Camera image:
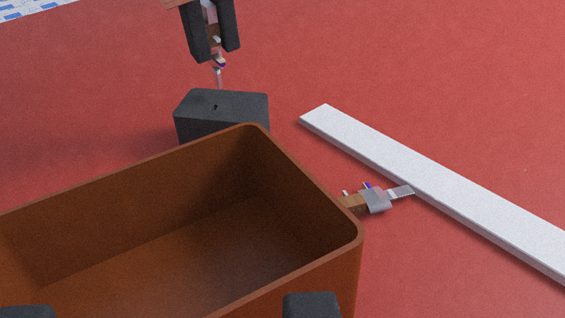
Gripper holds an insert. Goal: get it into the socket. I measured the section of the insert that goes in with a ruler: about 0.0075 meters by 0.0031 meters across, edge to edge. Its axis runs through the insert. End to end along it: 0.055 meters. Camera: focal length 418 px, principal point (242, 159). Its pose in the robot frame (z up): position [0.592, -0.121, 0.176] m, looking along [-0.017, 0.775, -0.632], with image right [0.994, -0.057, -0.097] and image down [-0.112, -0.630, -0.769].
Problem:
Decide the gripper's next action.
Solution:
Roll the insert 43° clockwise, as seen from its top. Shift the insert 5 mm left and 12 mm toward the camera. Then guide it straight in.

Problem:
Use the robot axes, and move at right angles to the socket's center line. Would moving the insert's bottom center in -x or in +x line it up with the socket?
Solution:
-x

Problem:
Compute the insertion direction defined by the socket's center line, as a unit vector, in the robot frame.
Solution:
[0.00, 0.00, -1.00]

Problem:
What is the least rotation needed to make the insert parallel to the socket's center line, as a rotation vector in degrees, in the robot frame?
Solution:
[0, 0, 0]

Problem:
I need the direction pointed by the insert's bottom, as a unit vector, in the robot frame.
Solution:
[0.00, 0.00, -1.00]
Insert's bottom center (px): (219, 86)
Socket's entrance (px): (214, 107)
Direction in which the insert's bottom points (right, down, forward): [0.10, 0.77, 0.63]
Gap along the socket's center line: 8 mm
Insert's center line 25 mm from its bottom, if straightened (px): (213, 51)
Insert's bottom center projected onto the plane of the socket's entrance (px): (220, 97)
